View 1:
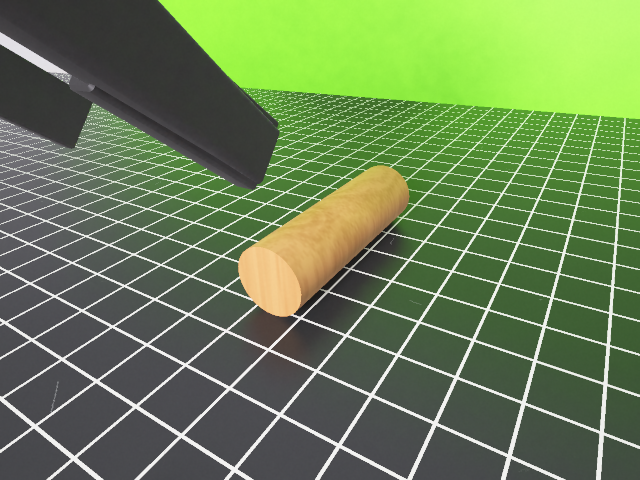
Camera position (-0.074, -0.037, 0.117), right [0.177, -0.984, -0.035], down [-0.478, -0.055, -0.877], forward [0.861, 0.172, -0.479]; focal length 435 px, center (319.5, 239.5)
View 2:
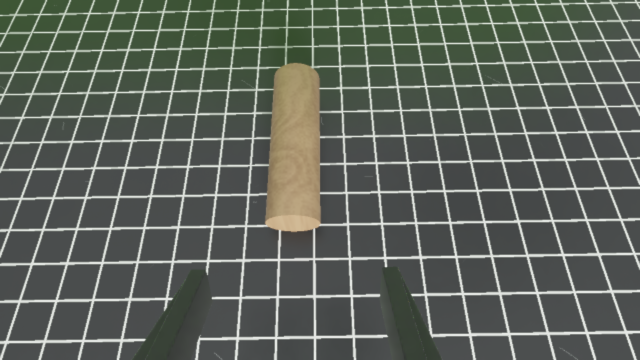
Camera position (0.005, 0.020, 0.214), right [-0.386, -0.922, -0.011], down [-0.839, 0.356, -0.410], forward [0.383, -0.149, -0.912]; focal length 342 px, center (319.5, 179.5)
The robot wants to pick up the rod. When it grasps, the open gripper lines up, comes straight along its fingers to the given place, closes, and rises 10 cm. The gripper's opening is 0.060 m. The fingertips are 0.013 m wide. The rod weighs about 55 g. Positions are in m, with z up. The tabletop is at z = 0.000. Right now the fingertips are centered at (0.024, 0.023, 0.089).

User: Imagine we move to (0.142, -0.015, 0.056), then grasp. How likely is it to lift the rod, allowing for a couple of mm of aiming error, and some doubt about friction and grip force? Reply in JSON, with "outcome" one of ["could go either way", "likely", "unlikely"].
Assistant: {"outcome": "unlikely"}

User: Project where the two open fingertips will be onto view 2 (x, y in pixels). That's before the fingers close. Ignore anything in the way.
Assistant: (238, 75) and (339, 73)

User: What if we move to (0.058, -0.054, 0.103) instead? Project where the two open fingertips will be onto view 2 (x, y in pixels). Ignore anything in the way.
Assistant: (368, 115) and (523, 113)

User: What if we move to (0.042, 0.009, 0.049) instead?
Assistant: (253, 247) and (377, 246)

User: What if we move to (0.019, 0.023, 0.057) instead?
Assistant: (236, 304) and (374, 303)

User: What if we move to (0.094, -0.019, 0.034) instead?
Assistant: (275, 156) and (376, 155)
